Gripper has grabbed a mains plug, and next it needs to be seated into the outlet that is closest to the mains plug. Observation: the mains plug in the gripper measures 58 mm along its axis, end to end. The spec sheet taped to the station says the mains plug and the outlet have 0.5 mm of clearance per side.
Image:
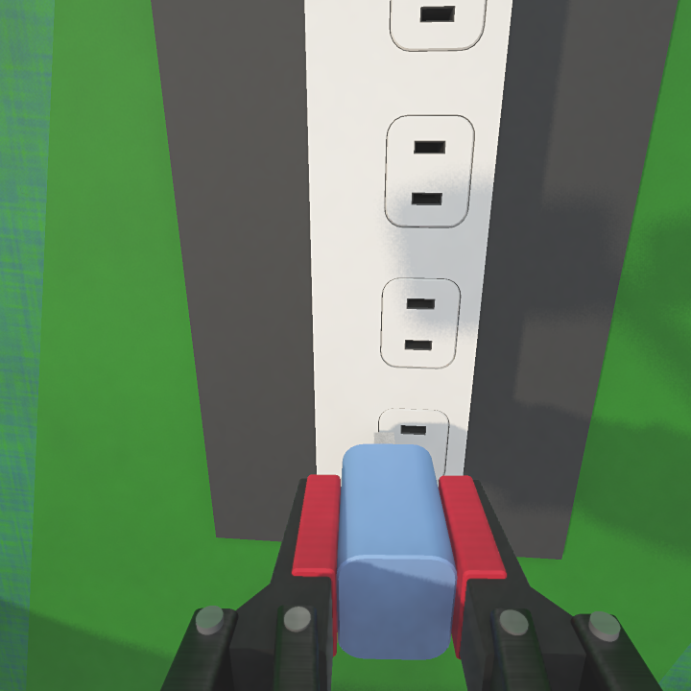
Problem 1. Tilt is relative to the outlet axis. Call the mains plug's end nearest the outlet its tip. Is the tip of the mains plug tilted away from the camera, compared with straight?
No
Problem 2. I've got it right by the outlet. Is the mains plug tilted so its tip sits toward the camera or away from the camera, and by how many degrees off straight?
Tip toward the camera, 2°
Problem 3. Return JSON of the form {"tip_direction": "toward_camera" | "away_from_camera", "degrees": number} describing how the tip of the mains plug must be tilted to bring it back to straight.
{"tip_direction": "away_from_camera", "degrees": 2}
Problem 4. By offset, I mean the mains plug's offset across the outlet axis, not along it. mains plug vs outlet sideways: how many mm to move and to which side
9.3 mm, right
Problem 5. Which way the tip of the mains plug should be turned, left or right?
It should be turned to the right.
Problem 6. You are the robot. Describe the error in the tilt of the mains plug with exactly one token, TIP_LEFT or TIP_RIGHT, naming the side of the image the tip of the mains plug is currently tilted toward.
TIP_LEFT
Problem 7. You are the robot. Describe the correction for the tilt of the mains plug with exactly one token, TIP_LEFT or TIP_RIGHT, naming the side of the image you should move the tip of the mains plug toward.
TIP_RIGHT
